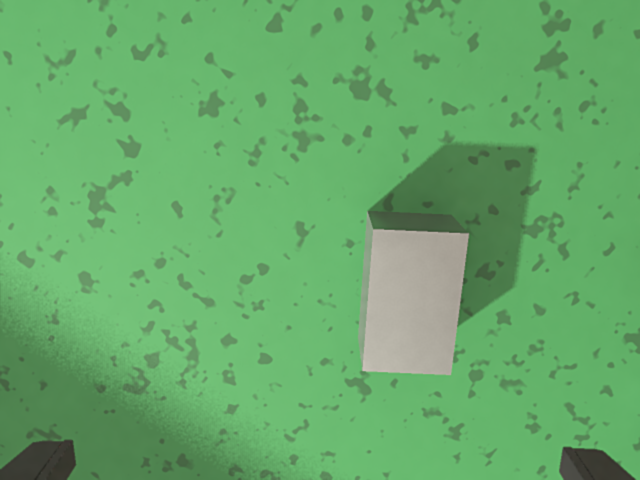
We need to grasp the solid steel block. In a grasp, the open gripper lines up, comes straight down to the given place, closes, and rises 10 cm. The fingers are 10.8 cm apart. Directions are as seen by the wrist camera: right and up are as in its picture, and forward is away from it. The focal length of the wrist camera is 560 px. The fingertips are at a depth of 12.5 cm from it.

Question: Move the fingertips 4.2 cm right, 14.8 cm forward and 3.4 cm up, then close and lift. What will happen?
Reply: It's held firmly, and lifts cleanly.

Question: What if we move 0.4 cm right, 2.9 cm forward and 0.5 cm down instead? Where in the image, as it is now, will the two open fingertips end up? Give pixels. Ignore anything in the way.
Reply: (134, 431) and (528, 436)
